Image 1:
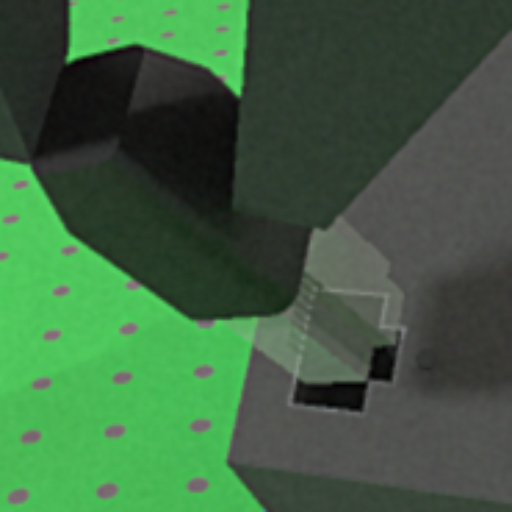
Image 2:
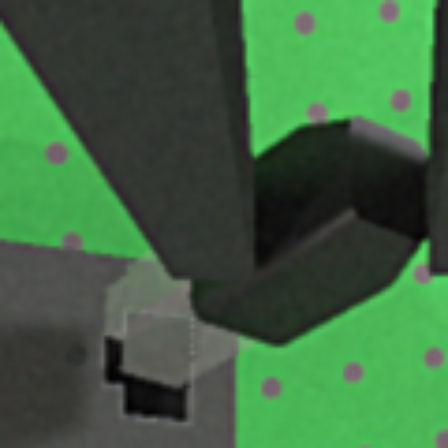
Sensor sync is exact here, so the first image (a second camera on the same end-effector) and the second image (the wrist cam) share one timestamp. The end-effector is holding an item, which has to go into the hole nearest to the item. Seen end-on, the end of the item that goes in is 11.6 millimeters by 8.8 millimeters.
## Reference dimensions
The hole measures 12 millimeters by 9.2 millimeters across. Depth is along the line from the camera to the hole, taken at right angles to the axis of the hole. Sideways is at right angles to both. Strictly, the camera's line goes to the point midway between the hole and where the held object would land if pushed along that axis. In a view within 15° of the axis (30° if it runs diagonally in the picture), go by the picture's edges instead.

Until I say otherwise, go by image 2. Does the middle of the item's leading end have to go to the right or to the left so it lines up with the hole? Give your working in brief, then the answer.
Leading end at (150, 327), hole at (157, 366)
Gap along the axis ≈ 7.9 mm
Pushed straight in, it lands at (134, 359)
Its miss has a component of 23.8 px to the left
Scale that way ≈ 9.58 px/mm
Offset = 23.8 / 9.58 = 2.5 mm
Answer: right
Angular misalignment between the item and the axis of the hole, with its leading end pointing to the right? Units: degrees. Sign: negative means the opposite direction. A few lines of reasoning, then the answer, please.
Leading end at (150, 327)
30 mm back along its center line: (338, 211)
If it were straight, that would be at (226, 178)
The difference has a component of 115.0 px to the right
At about 11.47 px/mm, that's 115.0 / 11.47 = 10.0 mm
Its back end leans asin(10.0 / 30) = 19° that way, so its leading end points to the left
Answer: -19
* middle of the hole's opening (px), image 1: (338, 350)
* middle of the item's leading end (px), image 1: (348, 323)
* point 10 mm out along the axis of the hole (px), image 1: (318, 307)
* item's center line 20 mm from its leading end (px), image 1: (220, 219)
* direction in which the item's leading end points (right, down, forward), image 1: [0.61, 0.43, 0.66]
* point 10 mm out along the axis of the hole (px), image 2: (179, 325)
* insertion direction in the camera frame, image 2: [-0.27, 0.35, 0.90]
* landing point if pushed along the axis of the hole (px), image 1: (363, 357)
